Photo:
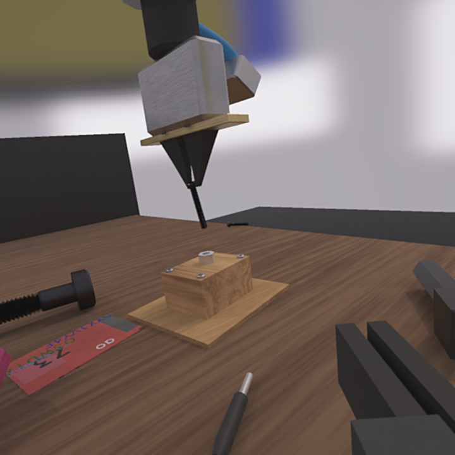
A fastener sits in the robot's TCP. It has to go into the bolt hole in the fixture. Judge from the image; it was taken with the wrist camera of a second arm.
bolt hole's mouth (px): [206, 253]
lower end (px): [204, 227]
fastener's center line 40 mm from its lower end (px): [192, 185]
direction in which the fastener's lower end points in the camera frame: [0.24, 0.90, 0.37]
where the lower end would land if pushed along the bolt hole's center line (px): [207, 251]
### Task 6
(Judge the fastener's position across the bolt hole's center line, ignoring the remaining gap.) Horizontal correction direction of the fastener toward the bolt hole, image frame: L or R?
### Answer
L
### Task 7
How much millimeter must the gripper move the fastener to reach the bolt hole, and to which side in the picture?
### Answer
1.8 mm to the left
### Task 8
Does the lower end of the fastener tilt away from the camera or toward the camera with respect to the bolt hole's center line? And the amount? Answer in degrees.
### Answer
away, 10°
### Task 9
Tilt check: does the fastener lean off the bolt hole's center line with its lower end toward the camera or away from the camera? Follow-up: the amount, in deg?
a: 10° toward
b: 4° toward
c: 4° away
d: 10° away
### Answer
d
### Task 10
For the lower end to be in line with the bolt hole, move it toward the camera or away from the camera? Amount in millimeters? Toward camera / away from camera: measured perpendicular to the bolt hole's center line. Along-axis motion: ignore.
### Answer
Unclear from this view: somewhere between 17.0 mm toward and 2.0 mm toward. A closer look or another angle would help.
